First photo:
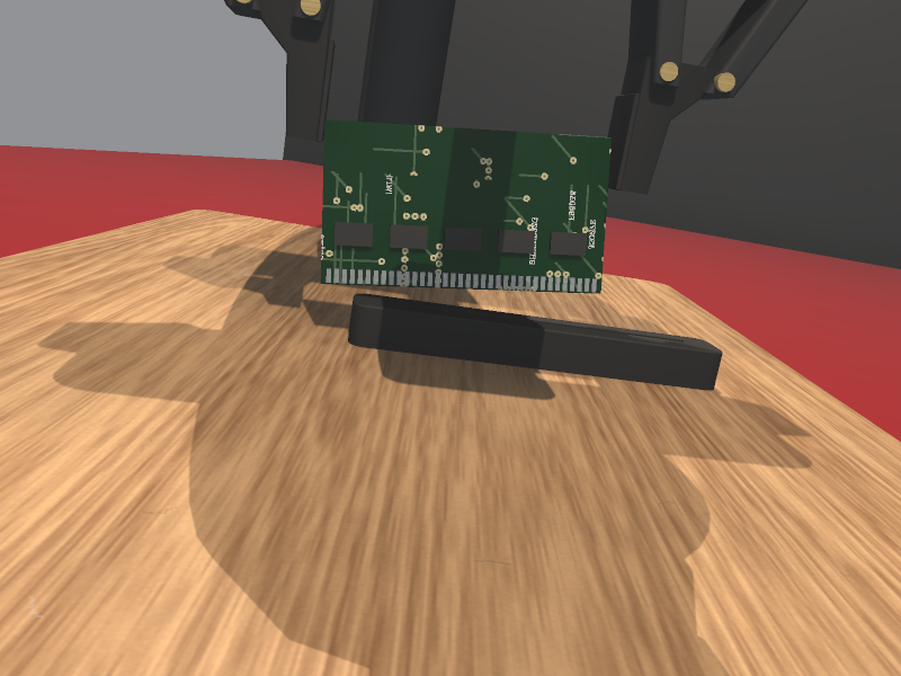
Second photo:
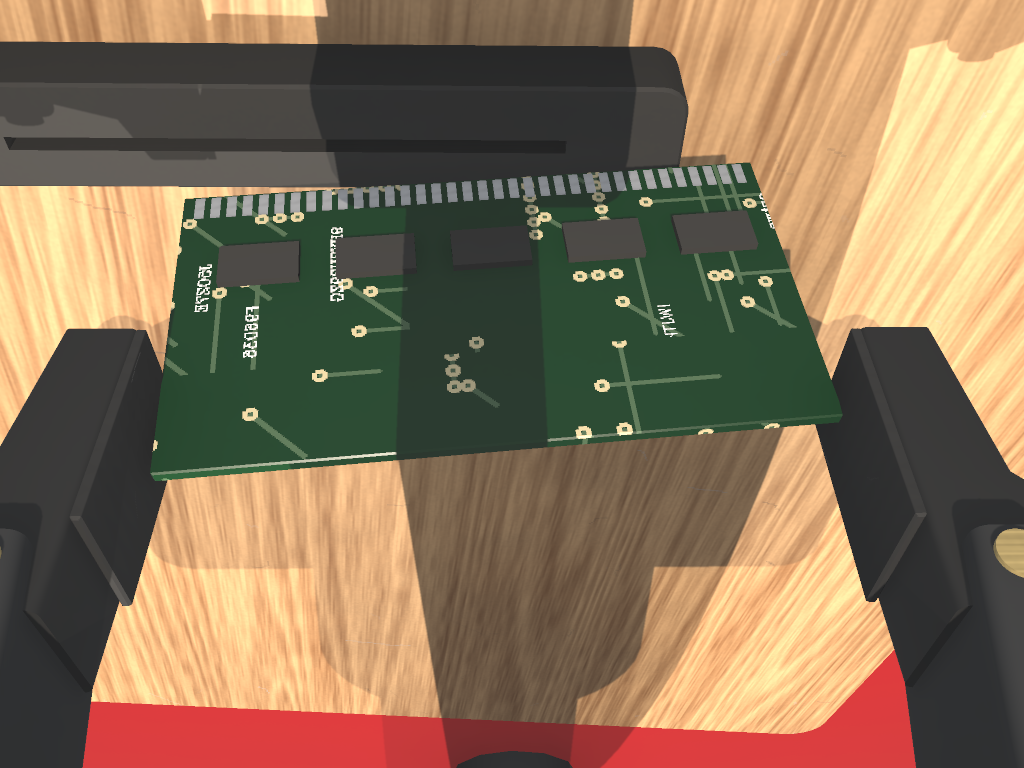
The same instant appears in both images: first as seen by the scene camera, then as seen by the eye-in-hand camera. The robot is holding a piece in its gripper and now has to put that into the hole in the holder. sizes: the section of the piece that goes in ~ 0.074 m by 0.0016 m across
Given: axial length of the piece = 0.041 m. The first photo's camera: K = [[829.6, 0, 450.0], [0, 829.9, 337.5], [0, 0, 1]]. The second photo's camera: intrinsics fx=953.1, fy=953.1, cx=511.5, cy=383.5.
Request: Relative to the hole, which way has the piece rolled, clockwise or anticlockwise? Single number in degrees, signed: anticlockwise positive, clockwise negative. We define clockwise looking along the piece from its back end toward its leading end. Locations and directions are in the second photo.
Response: 0
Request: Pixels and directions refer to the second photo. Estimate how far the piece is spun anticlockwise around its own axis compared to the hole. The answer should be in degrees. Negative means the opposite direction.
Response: 0
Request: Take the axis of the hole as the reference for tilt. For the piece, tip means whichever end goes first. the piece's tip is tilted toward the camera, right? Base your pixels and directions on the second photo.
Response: yes
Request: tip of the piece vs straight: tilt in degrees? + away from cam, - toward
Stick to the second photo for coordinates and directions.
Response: -5°
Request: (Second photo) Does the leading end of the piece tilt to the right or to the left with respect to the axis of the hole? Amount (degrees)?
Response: Left, 7°
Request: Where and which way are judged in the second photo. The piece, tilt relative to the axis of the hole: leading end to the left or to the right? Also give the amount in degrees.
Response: Left, 7°
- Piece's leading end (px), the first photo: (463, 288)
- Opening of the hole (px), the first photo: (552, 323)
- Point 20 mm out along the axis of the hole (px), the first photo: (567, 249)
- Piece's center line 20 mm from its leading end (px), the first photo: (467, 211)
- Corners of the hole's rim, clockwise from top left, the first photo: (418, 304), (678, 339), (681, 341), (419, 306)
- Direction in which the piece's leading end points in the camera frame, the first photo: [-0.05, 0.99, 0.13]
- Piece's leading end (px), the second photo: (473, 183)
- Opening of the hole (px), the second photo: (287, 145)
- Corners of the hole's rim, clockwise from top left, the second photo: (12, 137), (557, 140), (556, 153), (18, 150)
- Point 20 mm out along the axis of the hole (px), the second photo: (262, 241)
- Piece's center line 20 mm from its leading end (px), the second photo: (488, 299)
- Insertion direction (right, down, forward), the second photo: [-0.01, -0.74, 0.67]
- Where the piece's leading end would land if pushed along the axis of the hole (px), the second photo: (474, 158)
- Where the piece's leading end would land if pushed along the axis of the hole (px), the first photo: (460, 309)
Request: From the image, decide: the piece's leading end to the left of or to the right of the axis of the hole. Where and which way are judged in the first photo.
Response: Left
